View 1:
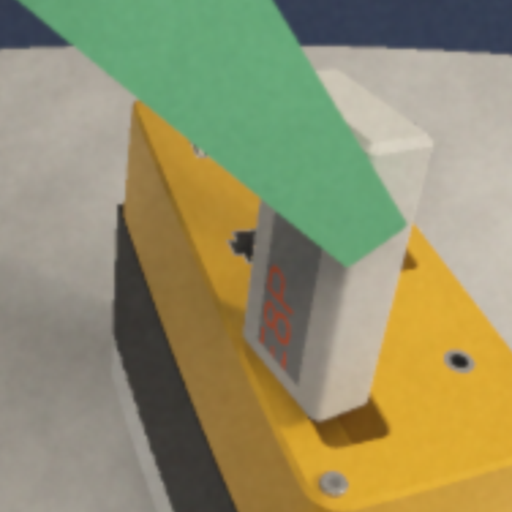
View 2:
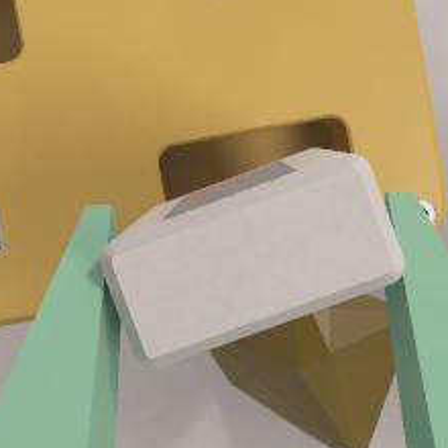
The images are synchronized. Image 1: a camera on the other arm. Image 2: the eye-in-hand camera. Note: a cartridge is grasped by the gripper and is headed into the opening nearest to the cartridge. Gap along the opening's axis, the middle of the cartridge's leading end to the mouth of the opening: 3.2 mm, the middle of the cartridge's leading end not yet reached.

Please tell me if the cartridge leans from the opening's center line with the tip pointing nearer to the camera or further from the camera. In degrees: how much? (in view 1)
3 degrees nearer
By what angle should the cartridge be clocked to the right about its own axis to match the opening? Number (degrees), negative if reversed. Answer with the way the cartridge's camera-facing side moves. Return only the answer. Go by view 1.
-10
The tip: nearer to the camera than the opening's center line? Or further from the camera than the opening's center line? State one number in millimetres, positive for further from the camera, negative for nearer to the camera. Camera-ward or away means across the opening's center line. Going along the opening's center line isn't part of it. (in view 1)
-1
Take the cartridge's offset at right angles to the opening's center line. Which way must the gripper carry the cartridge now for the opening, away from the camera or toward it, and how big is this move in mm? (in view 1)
Away from the camera, 1 mm.
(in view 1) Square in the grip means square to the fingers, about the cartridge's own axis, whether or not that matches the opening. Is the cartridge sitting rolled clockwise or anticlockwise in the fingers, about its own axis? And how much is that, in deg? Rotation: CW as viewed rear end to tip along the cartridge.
18 degrees anticlockwise
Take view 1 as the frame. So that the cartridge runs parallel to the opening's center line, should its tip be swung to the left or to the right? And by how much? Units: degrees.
3 degrees left
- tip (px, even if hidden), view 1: (302, 370)
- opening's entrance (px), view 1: (330, 386)
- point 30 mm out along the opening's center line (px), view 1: (361, 277)
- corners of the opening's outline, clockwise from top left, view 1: (271, 342), (333, 332), (393, 433), (326, 449)
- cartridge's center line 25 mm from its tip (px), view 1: (320, 273)
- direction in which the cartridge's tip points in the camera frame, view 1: [-0.23, 0.80, 0.56]
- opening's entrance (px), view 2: (258, 178)
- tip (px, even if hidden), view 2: (248, 218)
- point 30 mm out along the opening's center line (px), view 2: (275, 181)
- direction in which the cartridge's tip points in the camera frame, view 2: [0.05, -0.07, 1.00]
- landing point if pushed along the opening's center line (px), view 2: (247, 217)
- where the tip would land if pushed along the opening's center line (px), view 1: (300, 381)
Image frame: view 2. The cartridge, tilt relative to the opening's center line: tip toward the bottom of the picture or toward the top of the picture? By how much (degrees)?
2 degrees up
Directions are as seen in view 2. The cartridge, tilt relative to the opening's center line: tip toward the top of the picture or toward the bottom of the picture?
up
